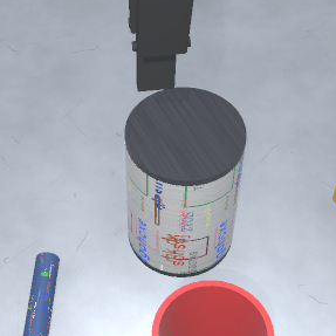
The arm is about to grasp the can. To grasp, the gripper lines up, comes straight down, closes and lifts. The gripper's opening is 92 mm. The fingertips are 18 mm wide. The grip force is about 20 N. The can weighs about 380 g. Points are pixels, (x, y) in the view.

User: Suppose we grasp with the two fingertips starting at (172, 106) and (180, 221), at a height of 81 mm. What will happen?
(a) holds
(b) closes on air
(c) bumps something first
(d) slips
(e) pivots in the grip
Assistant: a
